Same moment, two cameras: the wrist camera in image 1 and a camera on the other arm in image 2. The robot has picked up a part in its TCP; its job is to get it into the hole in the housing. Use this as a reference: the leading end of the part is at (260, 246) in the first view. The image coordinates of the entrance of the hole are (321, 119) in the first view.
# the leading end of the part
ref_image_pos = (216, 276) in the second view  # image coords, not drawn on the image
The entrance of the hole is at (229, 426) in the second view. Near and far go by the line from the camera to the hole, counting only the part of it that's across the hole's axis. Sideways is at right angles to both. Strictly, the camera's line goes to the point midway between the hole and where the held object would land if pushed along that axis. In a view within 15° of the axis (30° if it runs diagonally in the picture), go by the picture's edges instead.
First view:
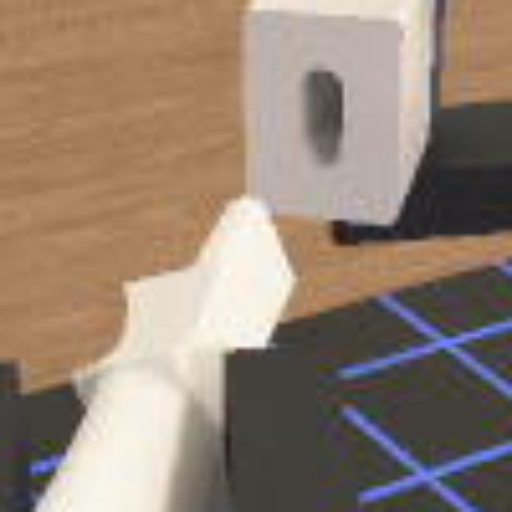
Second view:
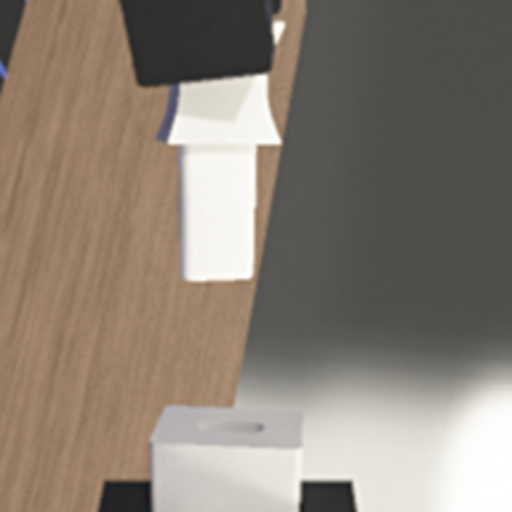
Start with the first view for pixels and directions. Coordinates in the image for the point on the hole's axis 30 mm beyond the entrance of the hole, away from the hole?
(256, 245)
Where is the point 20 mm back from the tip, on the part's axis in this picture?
(207, 347)
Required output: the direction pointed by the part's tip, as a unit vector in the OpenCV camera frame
[0.30, -0.53, 0.79]
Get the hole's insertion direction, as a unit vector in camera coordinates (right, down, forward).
[0.29, -0.53, 0.79]
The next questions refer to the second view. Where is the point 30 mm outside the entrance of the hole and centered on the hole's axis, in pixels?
(231, 252)
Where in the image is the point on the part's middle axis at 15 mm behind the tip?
(216, 179)
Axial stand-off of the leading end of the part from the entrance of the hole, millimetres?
26 mm
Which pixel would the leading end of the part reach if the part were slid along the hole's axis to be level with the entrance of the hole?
(216, 424)
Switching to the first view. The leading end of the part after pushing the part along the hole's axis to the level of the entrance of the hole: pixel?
(315, 138)
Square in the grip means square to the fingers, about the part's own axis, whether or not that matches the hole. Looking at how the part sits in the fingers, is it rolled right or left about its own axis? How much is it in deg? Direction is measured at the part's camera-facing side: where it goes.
left, 21°
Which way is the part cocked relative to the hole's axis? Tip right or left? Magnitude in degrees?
0°
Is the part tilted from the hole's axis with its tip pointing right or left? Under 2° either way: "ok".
ok
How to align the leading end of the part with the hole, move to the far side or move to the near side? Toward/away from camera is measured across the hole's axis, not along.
near side
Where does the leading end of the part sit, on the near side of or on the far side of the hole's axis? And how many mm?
far side, 2 mm
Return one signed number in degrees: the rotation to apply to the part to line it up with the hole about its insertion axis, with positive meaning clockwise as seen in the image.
21
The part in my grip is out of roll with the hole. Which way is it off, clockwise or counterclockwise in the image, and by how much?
Counterclockwise, by 21°.
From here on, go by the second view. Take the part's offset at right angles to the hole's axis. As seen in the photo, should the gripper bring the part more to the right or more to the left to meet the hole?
It should bring it more to the right.
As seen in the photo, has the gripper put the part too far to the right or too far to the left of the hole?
It has put it too far to the left.
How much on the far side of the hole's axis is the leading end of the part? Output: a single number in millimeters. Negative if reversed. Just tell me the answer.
1
